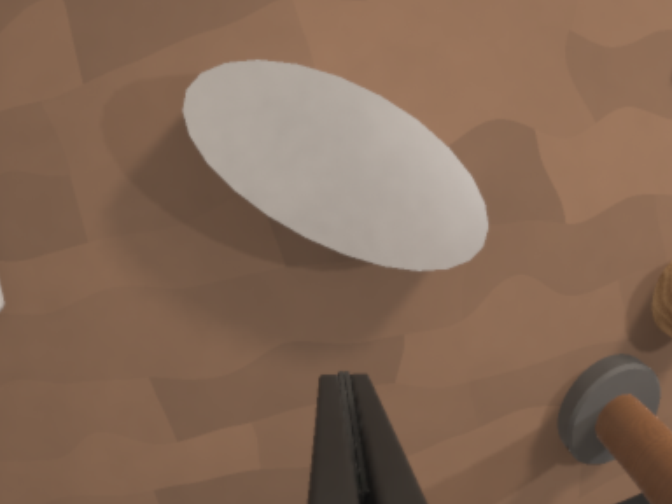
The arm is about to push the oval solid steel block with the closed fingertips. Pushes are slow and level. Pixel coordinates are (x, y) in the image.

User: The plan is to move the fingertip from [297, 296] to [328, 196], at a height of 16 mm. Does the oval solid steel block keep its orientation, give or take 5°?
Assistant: Yes.
